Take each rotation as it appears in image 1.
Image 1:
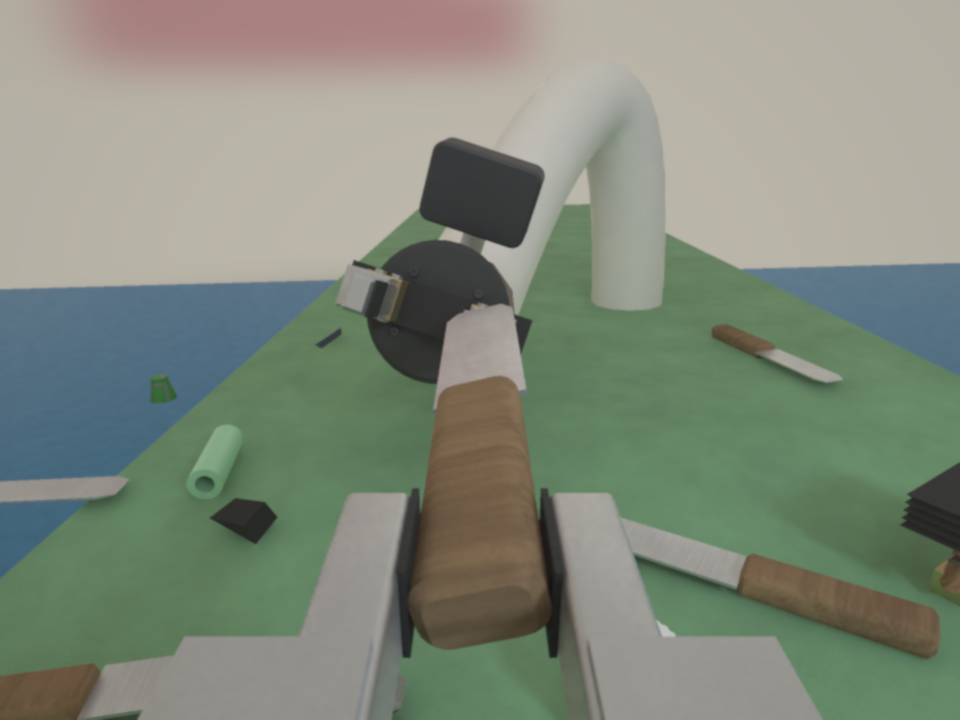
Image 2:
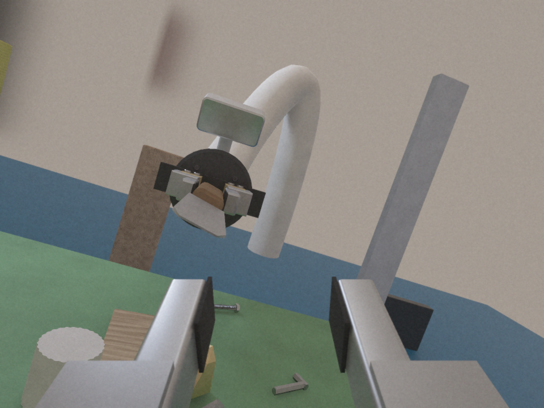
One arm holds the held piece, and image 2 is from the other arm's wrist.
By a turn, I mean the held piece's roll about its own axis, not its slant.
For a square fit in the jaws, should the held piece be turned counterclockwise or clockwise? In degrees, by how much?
clockwise, 14°

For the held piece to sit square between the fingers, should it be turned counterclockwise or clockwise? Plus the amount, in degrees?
clockwise, 14°
